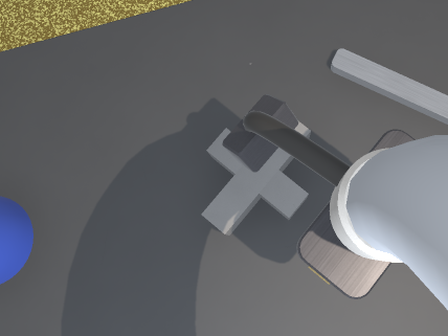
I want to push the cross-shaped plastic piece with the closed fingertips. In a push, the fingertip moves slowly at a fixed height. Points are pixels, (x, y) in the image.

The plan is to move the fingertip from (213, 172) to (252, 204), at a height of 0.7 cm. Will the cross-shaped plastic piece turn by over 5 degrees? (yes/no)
yes
